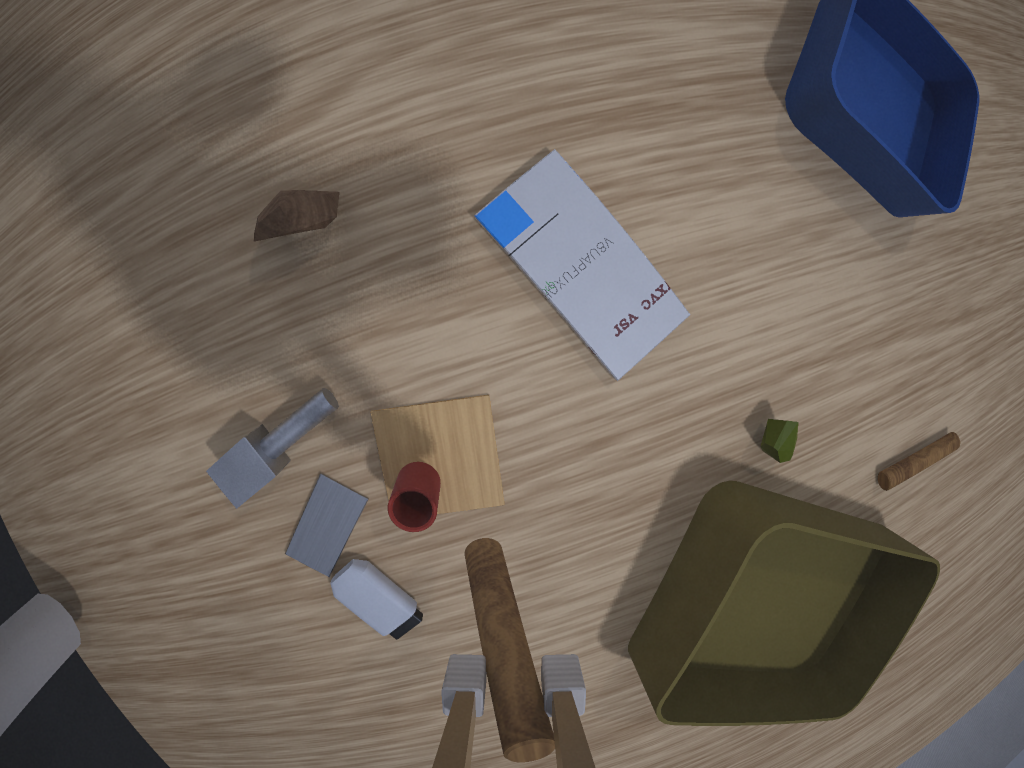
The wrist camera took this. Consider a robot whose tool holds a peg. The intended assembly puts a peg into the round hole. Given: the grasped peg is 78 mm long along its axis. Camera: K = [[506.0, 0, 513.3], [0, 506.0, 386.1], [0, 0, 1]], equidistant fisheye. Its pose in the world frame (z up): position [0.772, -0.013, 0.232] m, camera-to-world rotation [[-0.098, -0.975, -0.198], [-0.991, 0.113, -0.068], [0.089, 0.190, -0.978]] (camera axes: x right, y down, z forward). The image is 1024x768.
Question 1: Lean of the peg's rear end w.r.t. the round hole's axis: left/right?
Right
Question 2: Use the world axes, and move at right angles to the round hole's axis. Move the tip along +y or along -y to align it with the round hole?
+y
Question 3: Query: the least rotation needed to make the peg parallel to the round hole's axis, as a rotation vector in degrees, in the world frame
[-5, 14, 0]
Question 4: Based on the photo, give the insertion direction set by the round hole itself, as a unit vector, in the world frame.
[0.00, 0.00, -1.00]
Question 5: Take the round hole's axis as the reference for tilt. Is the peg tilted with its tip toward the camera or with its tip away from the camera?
It's tilted 12.6° with its tip toward the camera.
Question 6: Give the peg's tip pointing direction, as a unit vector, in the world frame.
[0.24, 0.08, -0.97]
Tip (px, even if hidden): x=483, y=550
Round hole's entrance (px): x=412, y=510
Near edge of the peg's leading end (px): x=485, y=538
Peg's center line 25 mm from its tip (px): x=494, y=603
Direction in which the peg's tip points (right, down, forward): [-0.19, -0.41, 0.89]
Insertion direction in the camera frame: [-0.09, -0.19, 0.98]
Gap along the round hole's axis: 32.9 mm
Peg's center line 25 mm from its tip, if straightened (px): x=485, y=589
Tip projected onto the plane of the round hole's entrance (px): x=480, y=511
